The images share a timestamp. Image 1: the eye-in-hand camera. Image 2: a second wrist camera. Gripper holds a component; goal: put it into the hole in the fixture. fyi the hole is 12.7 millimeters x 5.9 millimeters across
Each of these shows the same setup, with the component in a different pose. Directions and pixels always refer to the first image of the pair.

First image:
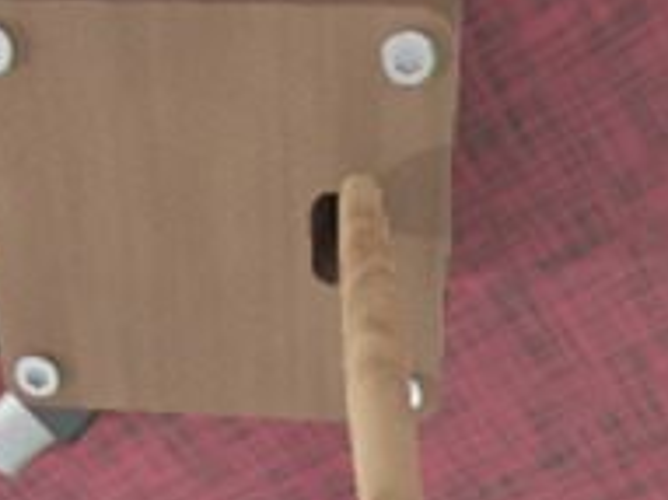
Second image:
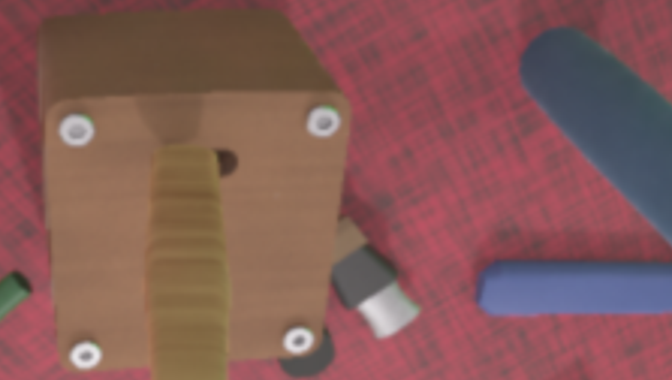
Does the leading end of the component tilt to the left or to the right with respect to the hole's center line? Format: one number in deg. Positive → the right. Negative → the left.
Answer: -4.4
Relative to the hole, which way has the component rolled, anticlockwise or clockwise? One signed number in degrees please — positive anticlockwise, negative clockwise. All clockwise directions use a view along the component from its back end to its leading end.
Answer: 0.0
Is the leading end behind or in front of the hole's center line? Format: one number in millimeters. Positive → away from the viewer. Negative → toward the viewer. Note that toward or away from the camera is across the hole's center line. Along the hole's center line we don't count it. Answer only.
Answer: -5
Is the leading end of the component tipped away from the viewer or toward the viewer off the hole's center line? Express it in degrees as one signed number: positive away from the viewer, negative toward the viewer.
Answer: 9.8
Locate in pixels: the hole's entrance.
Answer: (333, 239)
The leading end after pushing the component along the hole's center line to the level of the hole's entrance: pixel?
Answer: (360, 209)

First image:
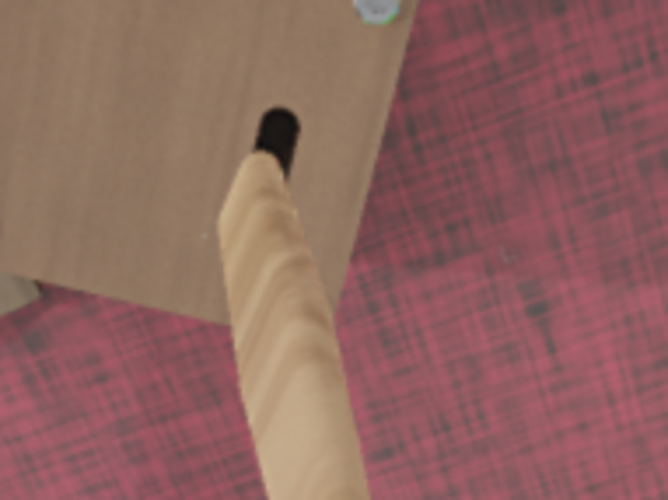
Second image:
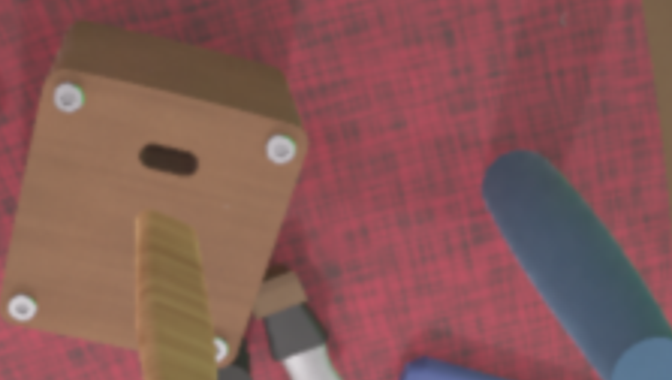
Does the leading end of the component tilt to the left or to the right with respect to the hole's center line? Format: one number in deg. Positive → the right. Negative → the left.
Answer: -6.4
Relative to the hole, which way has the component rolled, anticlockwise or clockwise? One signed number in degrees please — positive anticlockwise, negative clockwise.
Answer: -10.3
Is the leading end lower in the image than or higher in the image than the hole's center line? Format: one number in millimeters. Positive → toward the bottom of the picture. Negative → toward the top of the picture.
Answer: 0
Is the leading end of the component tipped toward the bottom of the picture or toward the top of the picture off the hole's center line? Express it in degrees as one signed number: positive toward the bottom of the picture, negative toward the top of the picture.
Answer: -1.9
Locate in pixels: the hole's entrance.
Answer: (273, 151)
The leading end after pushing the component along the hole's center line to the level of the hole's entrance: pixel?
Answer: (258, 148)

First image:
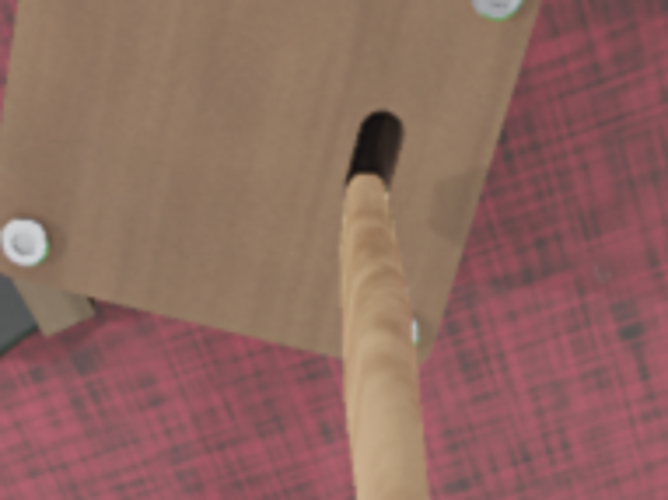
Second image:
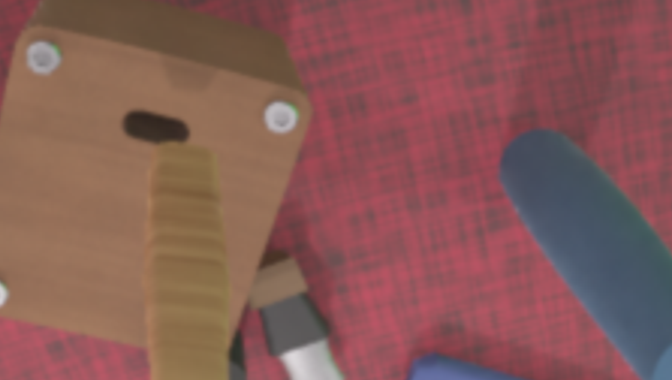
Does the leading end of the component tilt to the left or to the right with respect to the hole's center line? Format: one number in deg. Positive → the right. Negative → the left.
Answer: 0.2
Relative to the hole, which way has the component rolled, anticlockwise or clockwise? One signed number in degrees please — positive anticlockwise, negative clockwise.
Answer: 8.2
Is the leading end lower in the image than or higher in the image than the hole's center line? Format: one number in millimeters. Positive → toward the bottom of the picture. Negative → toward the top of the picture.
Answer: 5
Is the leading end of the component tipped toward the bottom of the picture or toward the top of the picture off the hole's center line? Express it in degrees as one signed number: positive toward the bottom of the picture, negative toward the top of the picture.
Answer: 0.0
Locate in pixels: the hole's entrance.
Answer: (374, 160)
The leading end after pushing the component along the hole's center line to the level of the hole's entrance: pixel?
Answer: (360, 201)

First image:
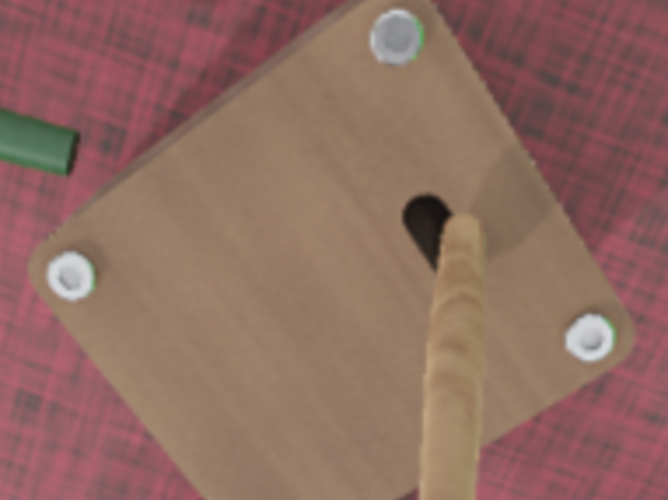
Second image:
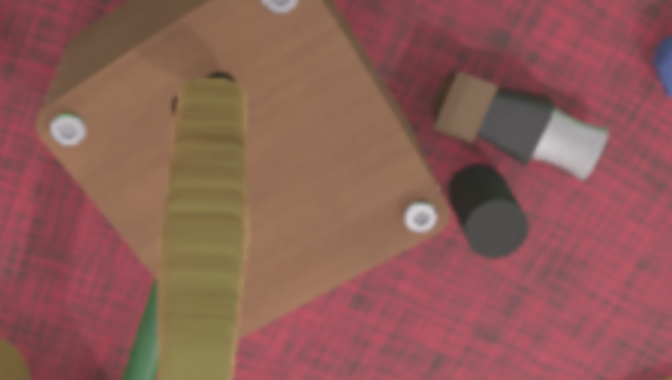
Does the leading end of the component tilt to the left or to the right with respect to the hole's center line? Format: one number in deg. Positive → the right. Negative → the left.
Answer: 4.0
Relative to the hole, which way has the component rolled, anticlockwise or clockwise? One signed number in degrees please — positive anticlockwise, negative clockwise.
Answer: -35.3
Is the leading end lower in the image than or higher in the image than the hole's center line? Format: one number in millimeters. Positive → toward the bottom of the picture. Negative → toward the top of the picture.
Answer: 1
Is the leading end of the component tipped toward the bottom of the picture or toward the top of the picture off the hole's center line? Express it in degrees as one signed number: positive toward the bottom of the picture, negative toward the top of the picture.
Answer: 1.8
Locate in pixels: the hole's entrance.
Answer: (440, 239)
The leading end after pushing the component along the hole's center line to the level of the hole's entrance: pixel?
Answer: (461, 251)

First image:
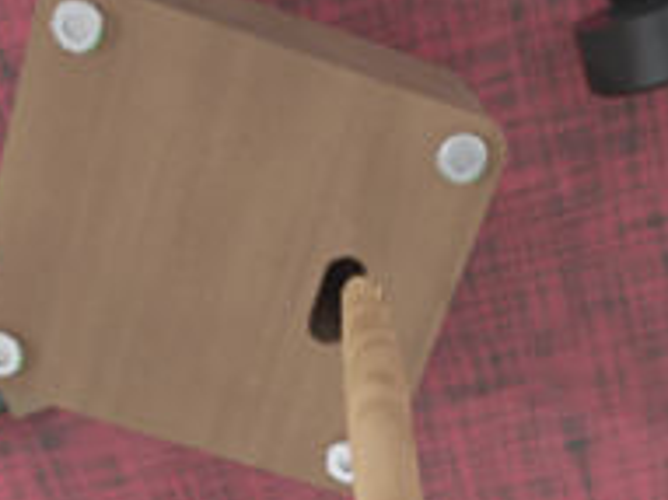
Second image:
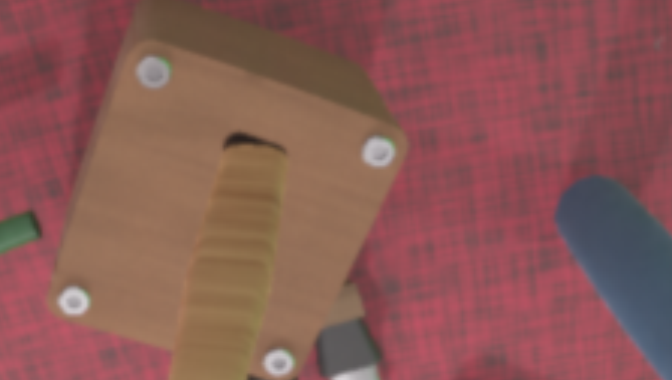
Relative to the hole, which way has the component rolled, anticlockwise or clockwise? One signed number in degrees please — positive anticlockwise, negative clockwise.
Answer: 18.5
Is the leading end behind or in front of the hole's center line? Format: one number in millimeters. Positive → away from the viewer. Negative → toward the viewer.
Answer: 0
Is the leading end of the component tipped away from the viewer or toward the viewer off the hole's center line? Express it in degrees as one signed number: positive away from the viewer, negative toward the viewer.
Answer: 8.0
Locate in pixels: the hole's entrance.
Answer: (337, 301)
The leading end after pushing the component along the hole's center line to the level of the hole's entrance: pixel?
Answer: (359, 296)
